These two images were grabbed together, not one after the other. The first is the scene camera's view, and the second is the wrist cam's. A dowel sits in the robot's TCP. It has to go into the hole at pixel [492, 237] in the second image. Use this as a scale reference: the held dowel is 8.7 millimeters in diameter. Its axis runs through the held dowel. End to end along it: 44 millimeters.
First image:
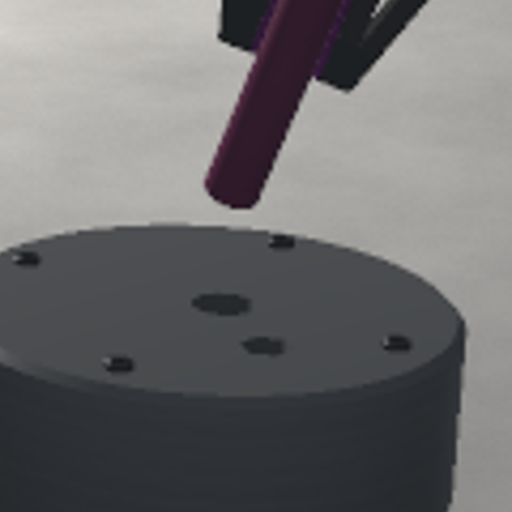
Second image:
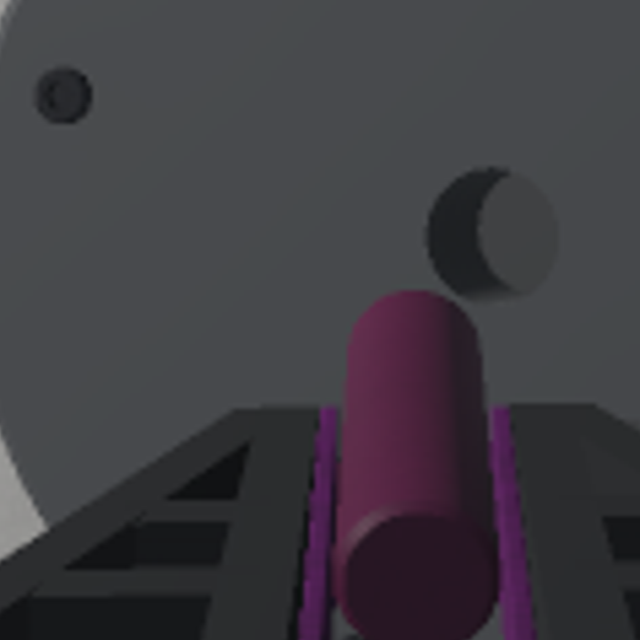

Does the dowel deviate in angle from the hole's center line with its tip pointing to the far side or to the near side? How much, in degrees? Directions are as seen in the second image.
16° to the far side
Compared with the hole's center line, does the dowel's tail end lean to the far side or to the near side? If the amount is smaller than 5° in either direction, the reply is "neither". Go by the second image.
Near side
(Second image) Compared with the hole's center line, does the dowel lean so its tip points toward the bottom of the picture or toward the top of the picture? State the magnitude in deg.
14° up
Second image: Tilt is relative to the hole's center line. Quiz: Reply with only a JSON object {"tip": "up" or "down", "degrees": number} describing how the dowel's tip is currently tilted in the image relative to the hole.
{"tip": "up", "degrees": 14}
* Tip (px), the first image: [229, 194]
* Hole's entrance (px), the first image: [223, 304]
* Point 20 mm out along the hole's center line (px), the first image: [230, 181]
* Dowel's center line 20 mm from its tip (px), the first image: [275, 85]
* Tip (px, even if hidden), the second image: [414, 351]
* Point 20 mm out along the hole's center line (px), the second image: [402, 249]
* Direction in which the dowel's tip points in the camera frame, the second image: [-0.02, -0.28, 0.96]
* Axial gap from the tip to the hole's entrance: 20 mm
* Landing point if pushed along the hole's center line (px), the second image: [503, 330]
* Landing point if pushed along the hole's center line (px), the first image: [222, 319]
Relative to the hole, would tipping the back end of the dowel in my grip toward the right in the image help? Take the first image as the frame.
No
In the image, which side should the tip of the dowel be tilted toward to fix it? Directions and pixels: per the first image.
Right
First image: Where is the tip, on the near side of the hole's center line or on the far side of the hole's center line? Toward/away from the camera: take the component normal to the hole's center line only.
Near side
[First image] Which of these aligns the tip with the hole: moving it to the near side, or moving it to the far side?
Far side
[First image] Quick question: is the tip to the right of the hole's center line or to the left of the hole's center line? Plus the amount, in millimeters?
0 mm
